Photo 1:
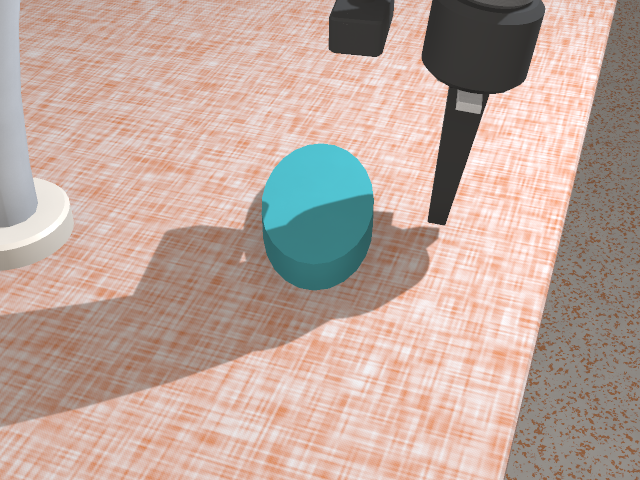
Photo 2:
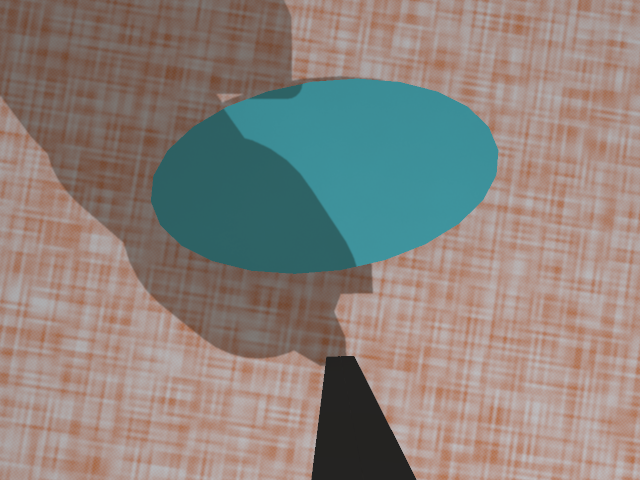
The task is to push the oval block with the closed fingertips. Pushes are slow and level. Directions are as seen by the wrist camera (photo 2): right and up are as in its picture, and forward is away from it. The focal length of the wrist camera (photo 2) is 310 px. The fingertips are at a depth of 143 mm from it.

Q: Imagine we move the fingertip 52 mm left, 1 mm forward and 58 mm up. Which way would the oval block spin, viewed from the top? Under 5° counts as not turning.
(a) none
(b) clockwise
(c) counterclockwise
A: b
